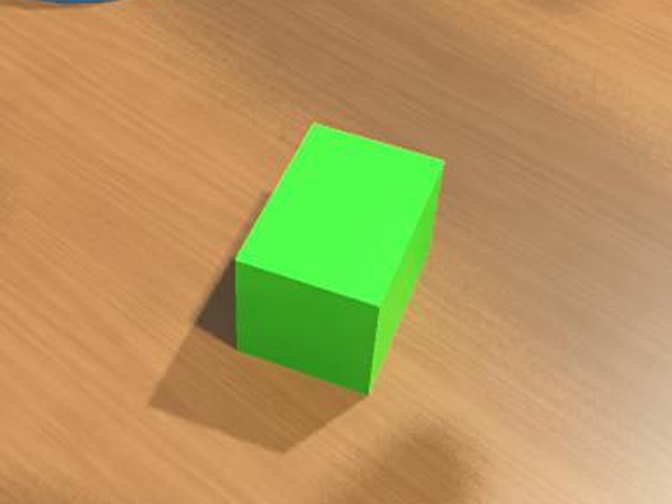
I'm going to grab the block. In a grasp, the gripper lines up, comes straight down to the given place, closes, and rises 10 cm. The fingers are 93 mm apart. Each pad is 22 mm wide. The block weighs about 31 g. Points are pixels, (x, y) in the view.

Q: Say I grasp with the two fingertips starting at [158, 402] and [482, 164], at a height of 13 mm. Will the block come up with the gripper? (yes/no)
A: yes
